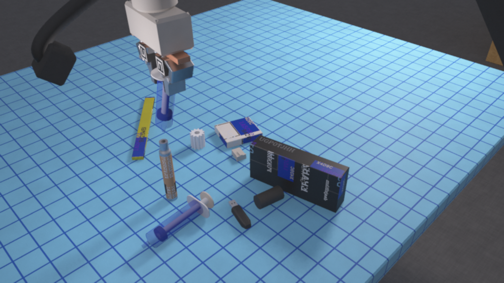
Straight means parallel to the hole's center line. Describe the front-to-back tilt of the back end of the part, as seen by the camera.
Leaning toward the camera
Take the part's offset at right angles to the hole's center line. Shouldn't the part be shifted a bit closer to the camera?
Yes
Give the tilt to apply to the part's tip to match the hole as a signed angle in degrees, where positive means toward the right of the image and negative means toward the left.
+9°
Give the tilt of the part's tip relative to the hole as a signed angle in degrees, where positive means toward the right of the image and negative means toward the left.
-9°
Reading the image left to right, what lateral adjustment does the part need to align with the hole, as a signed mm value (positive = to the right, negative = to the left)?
-2 mm
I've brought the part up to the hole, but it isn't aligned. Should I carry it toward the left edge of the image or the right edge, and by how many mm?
The left edge, 2 mm
